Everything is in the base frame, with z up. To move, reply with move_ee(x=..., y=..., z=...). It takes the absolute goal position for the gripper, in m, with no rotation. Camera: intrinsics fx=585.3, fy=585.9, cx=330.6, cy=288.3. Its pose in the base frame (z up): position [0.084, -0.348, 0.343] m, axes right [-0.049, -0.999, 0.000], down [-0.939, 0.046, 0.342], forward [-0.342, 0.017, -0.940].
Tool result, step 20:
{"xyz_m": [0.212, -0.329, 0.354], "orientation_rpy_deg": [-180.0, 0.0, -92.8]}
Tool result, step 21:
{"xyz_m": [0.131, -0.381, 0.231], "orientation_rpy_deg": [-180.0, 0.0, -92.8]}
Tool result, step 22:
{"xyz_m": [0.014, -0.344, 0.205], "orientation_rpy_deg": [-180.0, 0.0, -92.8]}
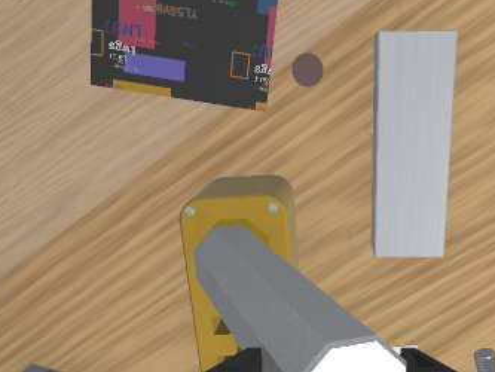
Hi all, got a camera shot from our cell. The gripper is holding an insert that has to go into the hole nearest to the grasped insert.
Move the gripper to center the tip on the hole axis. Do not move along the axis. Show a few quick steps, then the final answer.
Now at [0.014, -0.344, 0.205]
Move by [0.000, -0.001, 0.000]
x: 0.014 + 0.000 = 0.014
y: -0.344 - 0.001 = -0.345
z: 0.205 + 0.000 = 0.205
Final answer: move_ee(x=0.014, y=-0.345, z=0.205)
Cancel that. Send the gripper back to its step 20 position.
move_ee(x=0.212, y=-0.329, z=0.354)
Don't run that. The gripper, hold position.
move_ee(x=0.014, y=-0.344, z=0.205)
